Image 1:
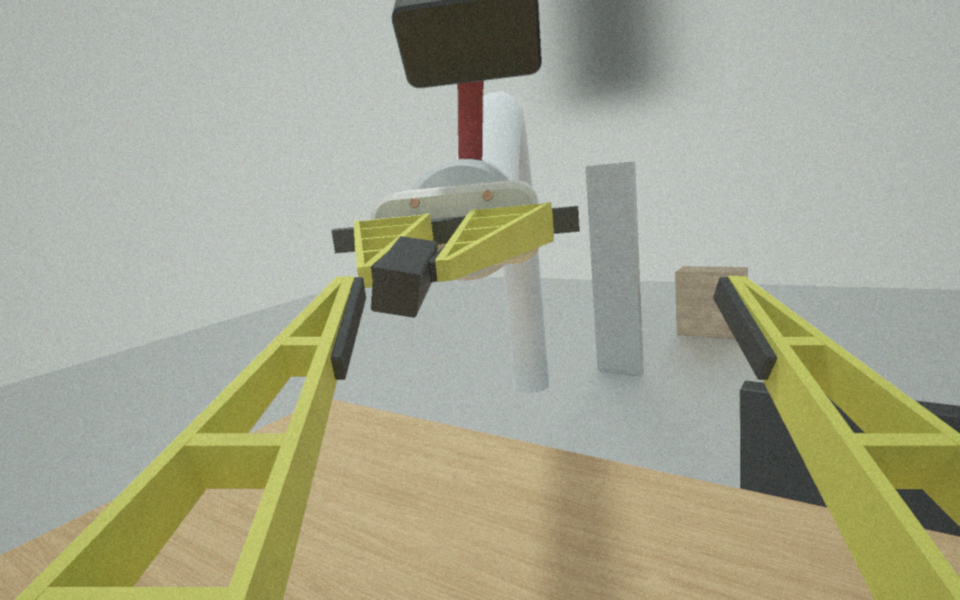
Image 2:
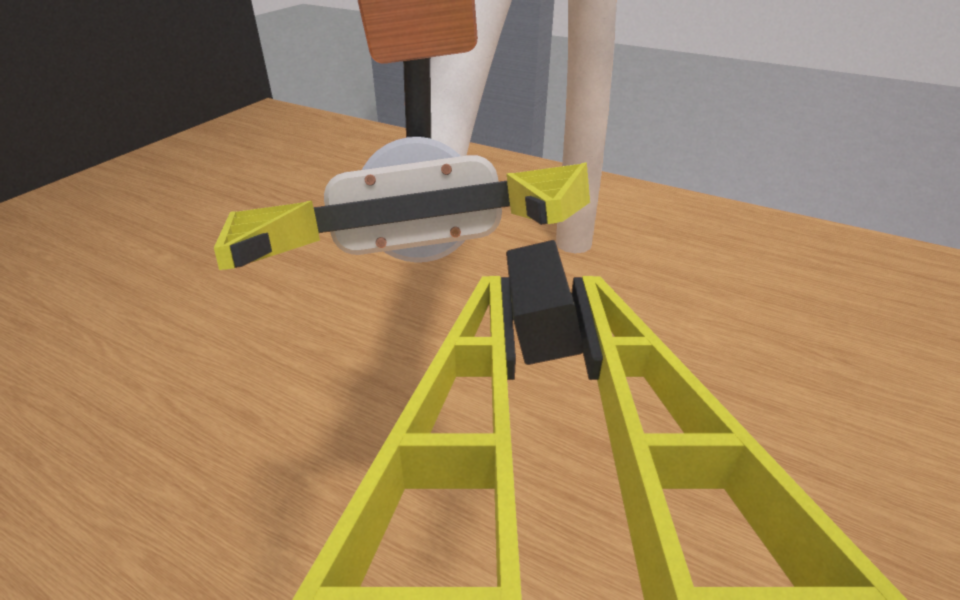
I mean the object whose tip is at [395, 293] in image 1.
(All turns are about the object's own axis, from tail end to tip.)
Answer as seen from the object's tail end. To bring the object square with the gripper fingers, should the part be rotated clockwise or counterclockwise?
clockwise
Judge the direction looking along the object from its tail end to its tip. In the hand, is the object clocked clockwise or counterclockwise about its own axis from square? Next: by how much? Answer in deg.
14° counterclockwise
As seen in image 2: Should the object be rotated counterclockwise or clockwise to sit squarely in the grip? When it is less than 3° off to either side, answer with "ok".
clockwise
